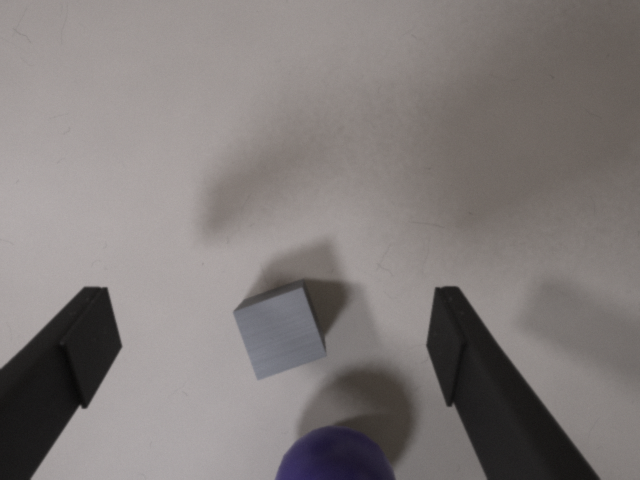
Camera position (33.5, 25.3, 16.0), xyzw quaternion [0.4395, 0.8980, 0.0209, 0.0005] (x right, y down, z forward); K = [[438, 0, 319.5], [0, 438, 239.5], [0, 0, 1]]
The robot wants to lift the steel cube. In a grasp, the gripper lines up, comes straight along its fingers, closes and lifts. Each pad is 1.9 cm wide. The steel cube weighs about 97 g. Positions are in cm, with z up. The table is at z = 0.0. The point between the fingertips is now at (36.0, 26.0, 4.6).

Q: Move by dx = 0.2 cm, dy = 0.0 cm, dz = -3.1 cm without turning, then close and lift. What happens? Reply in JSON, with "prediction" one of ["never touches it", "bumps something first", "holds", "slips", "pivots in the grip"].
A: {"prediction": "holds"}

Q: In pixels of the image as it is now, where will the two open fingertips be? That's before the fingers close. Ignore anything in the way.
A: (153, 302) and (399, 302)

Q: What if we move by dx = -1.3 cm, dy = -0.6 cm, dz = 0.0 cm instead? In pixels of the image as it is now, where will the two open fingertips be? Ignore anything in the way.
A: (128, 264) and (443, 265)

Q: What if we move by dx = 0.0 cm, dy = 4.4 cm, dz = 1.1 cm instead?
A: (244, 440) and (585, 438)
